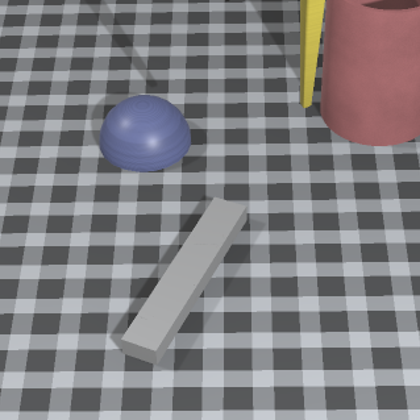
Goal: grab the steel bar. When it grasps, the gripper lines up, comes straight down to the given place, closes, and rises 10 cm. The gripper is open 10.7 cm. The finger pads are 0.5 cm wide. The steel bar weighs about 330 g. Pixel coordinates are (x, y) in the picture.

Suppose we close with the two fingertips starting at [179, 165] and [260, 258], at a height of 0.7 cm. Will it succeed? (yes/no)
no
